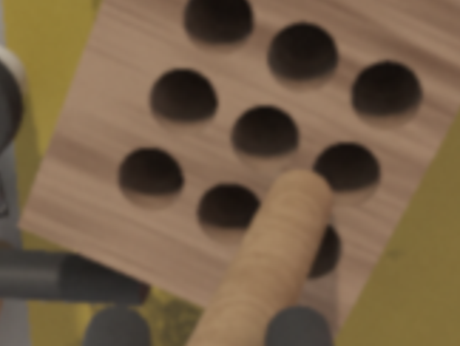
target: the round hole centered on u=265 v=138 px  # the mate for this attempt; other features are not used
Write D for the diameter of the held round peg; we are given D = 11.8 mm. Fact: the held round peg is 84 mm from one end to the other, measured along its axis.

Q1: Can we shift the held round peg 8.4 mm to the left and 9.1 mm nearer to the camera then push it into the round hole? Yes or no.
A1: No. Swing the held round peg's tail end 6.7° to the right and 2.9° nearer to the camera, pivoting on its tip. Then make that move, and guide it straight in.
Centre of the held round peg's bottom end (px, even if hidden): (301, 198)
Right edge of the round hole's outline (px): (299, 144)
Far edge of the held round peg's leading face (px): (297, 223)
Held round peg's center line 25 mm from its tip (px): (276, 254)
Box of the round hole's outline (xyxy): [230, 104, 300, 171]
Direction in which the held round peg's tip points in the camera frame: [0.24, -0.42, 0.87]
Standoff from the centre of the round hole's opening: 2.8 mm
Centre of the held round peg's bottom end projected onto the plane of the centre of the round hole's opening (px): (302, 193)
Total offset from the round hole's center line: 12.4 mm
